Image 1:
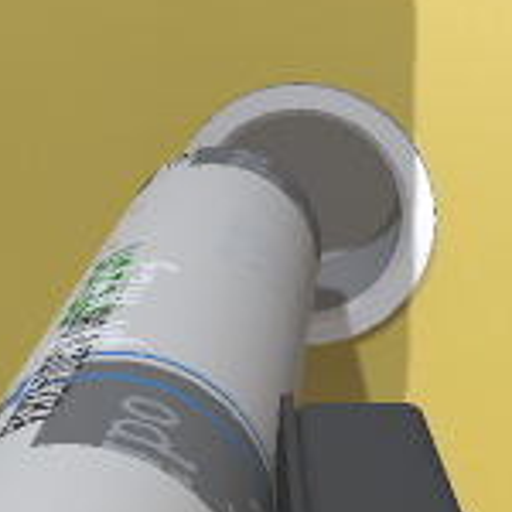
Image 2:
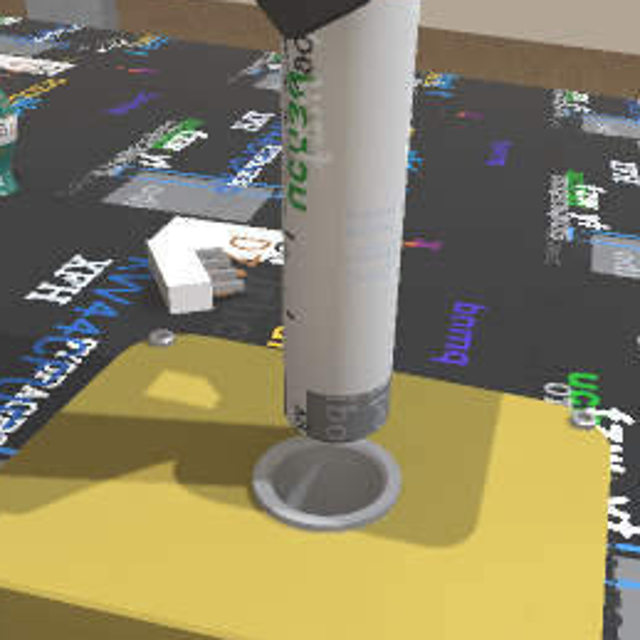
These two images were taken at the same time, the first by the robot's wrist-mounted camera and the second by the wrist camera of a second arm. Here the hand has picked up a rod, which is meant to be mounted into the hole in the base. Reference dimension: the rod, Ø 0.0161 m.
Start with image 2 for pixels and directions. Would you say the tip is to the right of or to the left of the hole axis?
right
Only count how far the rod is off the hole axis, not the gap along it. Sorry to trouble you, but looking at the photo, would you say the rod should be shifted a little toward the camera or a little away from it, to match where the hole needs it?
toward
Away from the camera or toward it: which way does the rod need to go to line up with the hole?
toward
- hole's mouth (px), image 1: (300, 216)
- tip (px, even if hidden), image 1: (224, 237)
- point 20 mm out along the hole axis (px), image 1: (287, 271)
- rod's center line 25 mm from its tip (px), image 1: (194, 315)
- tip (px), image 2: (336, 420)
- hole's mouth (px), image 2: (328, 475)
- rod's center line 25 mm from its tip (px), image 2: (341, 274)
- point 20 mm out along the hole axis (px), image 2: (331, 365)
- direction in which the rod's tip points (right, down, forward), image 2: [-0.10, 0.82, 0.56]
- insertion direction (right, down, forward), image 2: [-0.10, 0.82, 0.56]
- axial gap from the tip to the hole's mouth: 0.0063 m
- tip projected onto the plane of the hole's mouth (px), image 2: (335, 452)
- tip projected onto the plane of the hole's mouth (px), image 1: (230, 221)
